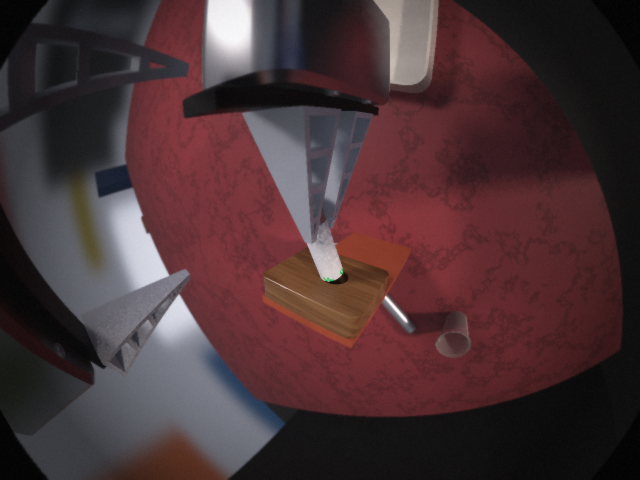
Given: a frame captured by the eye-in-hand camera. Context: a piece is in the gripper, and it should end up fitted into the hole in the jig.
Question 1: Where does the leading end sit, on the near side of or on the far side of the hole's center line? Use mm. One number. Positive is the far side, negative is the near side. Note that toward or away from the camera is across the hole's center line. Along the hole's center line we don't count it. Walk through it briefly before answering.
Leading end at (331, 273), hole at (335, 276)
Gap along the axis ≈ 2.9 mm
Pushed straight in, it lands at (331, 277)
Its miss has a component of 1.4 px to the near side
Scale that way ≈ 0.91 px/mm
Offset = 1.4 / 0.91 = 1.5 mm
Answer: -1.5

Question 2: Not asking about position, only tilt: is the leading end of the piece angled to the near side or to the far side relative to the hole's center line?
Far side

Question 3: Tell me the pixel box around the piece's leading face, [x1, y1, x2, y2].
[320, 266, 343, 281]

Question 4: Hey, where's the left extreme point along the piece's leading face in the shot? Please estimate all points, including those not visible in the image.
(320, 275)

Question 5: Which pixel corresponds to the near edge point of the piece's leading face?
(331, 281)

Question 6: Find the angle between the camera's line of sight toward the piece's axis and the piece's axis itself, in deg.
53°

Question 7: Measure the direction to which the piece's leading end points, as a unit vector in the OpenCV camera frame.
[0.30, 0.83, 0.47]

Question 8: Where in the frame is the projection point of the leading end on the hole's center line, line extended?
(335, 272)

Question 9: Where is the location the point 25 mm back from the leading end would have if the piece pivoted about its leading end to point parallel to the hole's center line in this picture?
(334, 235)
